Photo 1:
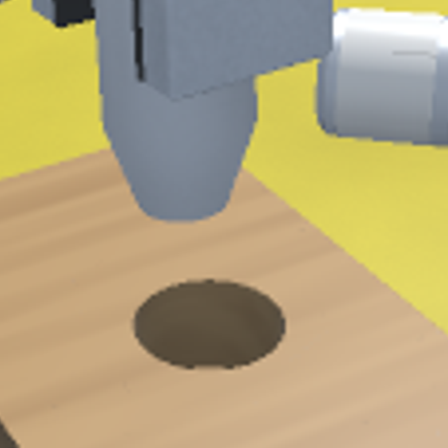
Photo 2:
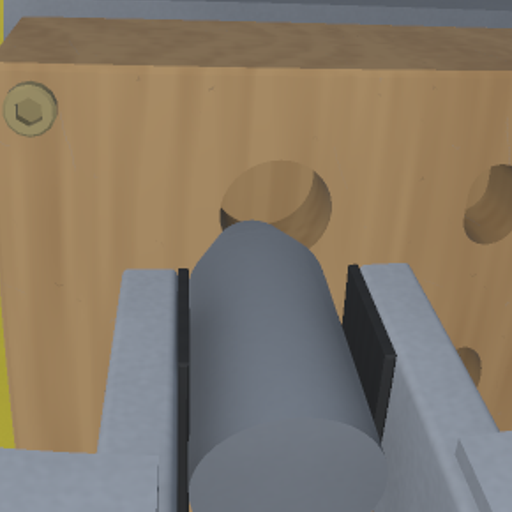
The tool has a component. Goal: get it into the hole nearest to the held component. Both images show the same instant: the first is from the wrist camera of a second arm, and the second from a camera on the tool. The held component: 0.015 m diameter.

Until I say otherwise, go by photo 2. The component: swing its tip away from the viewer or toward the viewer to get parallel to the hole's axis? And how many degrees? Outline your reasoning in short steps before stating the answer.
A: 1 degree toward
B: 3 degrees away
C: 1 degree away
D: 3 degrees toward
If it were straight, the component would be seen about 30° from end-on
It's seen about 29° from end-on
Its rear end leans 30 - 29 = 1° toward the viewer, so its tip points away from the viewer
Answer: A
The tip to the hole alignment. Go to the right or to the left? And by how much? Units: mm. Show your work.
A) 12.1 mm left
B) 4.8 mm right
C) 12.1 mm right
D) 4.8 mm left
Tip at [249, 254], hole at [276, 212]
Gap along the axis ≈ 11.8 mm
Pushed straight in, it lands at [237, 210]
Its miss has a component of 36.0 px to the left
Scale that way ≈ 7.55 px/mm
Offset = 36.0 / 7.55 = 4.8 mm
Answer: B
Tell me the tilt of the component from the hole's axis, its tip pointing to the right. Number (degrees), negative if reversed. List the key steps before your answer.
Tip at [249, 254]
30 mm back along its center line: [277, 418]
If it were straight, that would be at [297, 421]
The difference has a component of 17.2 px to the left
At about 11.98 px/mm, that's 17.2 / 11.98 = 1.4 mm
Its rear end leans asin(1.4 / 30) = 3° that way, so its tip points to the right
Answer: 3
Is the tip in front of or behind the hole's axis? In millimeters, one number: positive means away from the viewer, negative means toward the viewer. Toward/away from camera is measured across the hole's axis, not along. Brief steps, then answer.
Photo 2: tip at [249, 254], hole at [276, 212]
Photo 1: tip at [182, 200], hole at [208, 323]
Let g be the gap along the axis, d the offset away from photo 2's camera, and s the offset to the right in photo 2
s ≈ -4.8 mm
In photo 2 it looks 3.5 mm out along the axis: 0.47 g + 0.88 d + 0.04 s = 3.5
In photo 1 it looks 12.2 mm out along the axis: 0.8 g - 0.46 d - 0.38 s = 12.2
Solving: g = 11.8 mm, d = -2.1 mm
Answer: -2.1
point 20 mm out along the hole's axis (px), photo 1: [205, 152]
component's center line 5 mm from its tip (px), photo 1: [180, 155]
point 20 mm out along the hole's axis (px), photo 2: [306, 291]
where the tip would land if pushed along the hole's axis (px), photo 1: [185, 296]
